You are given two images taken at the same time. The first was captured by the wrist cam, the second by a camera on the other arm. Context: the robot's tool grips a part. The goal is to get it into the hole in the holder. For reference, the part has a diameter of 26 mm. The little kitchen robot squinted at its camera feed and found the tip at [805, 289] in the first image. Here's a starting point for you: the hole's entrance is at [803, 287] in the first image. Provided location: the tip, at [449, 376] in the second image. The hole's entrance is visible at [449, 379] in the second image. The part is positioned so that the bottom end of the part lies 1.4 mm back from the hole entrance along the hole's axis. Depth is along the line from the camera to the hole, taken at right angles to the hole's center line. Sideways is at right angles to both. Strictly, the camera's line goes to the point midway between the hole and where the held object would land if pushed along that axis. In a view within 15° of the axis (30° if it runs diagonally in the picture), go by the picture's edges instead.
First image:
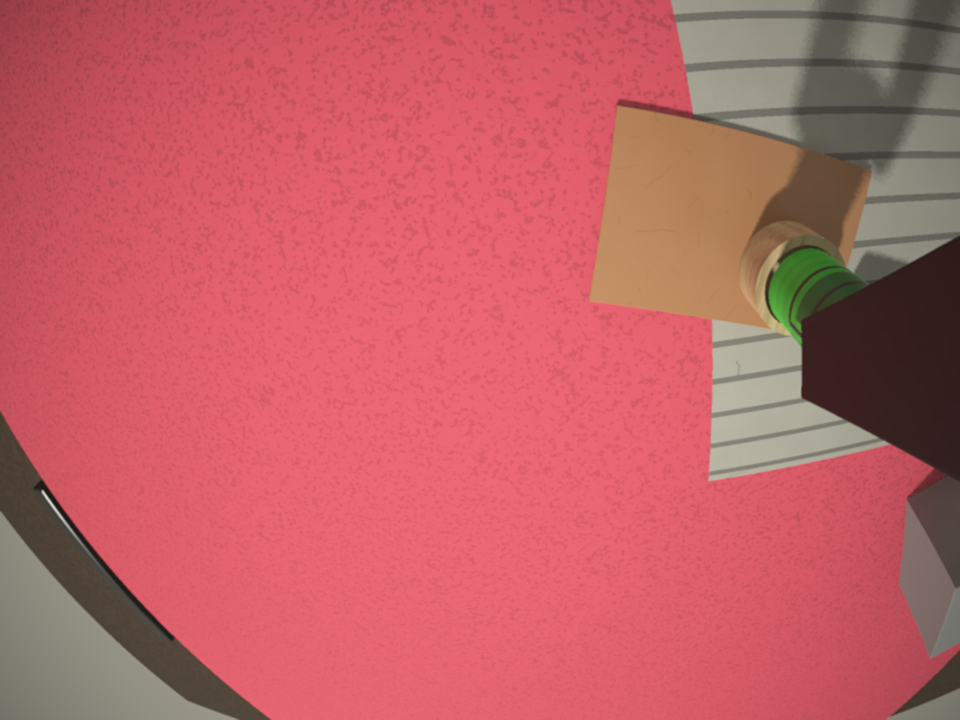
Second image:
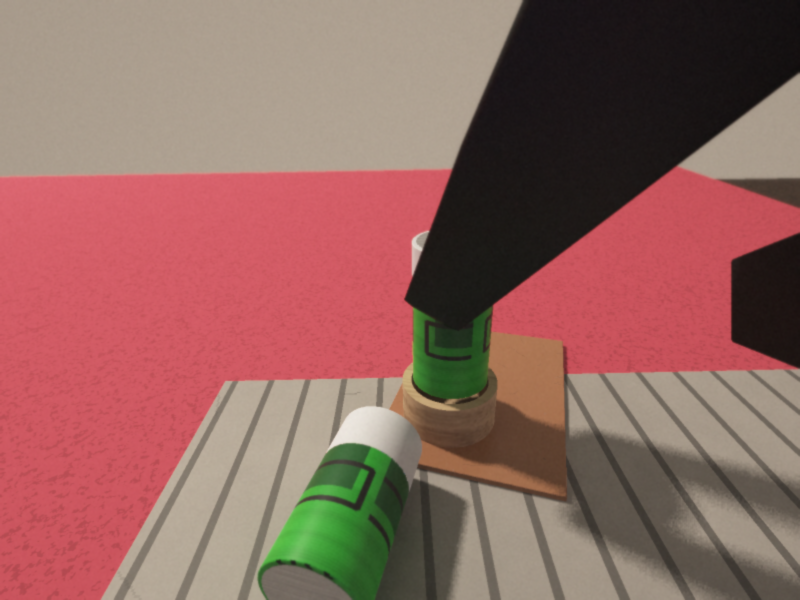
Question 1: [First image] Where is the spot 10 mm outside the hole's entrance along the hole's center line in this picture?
[817, 300]
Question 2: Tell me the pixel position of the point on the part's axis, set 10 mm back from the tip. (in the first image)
[819, 302]
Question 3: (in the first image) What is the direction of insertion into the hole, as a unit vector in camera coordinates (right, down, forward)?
[0.14, -0.50, 0.86]
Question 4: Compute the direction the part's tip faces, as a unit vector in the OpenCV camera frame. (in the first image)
[0.14, -0.49, 0.86]
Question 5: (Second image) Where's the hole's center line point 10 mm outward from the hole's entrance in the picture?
[450, 355]
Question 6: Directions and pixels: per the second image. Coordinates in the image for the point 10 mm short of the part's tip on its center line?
[450, 352]
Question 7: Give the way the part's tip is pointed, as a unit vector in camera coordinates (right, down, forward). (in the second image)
[0.02, 0.89, 0.45]
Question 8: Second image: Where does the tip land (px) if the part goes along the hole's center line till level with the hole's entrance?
[449, 379]
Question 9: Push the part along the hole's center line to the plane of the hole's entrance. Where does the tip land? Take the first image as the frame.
[803, 287]
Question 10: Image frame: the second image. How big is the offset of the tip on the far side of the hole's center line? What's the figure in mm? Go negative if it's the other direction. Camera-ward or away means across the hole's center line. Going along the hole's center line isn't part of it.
-0.2
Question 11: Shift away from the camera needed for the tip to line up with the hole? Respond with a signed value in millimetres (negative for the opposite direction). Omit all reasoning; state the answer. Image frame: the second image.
0.2
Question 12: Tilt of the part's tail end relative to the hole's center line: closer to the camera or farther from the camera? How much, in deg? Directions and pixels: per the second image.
0°
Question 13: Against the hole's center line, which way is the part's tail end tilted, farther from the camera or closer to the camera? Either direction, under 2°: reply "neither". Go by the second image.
neither
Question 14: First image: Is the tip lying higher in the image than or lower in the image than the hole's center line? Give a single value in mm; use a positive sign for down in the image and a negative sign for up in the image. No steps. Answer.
-0.1
